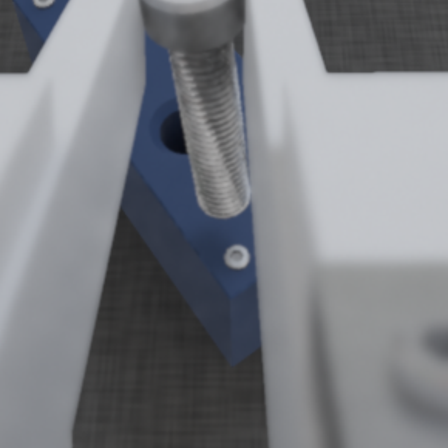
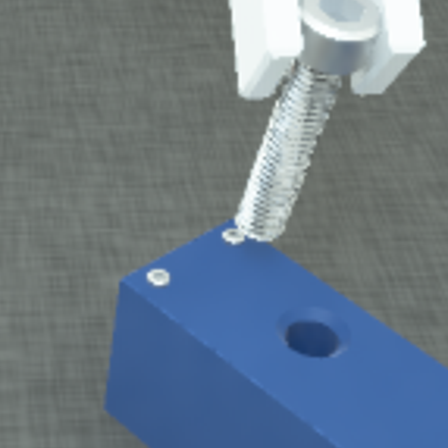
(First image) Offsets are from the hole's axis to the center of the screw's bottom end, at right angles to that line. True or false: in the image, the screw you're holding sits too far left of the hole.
False
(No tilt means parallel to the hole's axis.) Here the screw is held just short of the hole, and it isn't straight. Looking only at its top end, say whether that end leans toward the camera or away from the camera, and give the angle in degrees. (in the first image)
Away from the camera, 8.1°
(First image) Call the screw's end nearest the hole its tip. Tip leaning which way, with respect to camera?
Toward the camera.
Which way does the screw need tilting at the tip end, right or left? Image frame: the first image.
Left
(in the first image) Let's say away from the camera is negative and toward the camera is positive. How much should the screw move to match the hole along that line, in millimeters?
-21.7 mm
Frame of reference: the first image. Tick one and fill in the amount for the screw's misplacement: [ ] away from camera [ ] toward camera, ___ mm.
Toward camera, 21.7 mm
